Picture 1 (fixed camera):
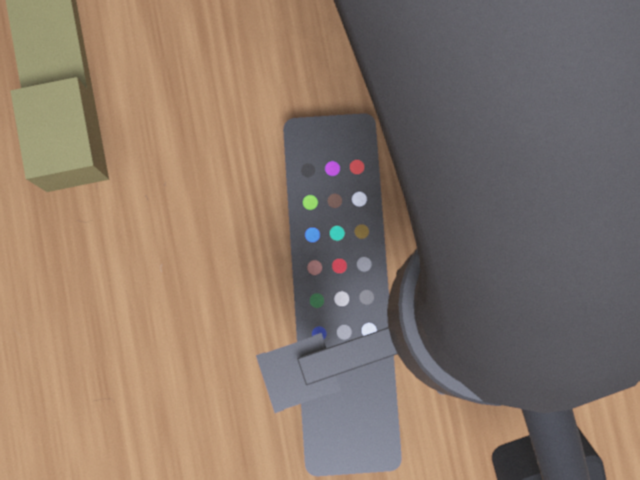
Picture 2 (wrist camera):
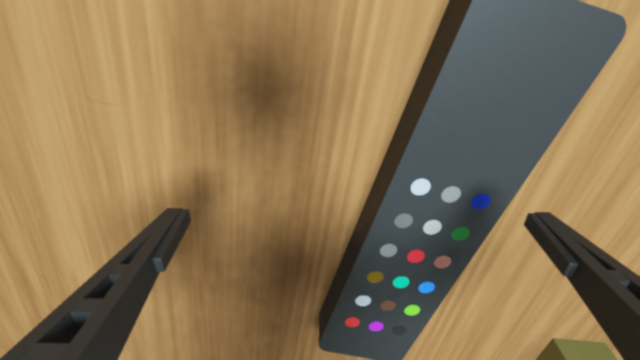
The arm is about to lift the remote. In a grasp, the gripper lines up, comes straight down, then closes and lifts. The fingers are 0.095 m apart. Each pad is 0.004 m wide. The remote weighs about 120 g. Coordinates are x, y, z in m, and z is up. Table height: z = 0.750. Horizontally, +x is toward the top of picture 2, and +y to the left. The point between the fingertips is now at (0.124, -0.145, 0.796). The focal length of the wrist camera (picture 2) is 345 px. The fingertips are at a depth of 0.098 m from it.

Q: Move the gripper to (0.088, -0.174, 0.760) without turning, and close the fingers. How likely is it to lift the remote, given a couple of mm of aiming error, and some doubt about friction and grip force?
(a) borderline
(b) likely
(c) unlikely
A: b

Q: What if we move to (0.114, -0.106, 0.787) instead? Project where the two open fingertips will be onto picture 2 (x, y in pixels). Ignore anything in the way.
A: (85, 221) and (379, 224)

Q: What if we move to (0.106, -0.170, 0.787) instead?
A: (285, 242) and (570, 245)

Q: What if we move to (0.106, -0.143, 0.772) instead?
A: (214, 215) and (472, 218)

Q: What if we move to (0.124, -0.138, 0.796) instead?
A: (166, 214) and (500, 217)

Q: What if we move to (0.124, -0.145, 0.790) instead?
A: (196, 203) and (515, 206)

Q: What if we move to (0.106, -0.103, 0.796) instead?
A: (66, 259) and (369, 263)
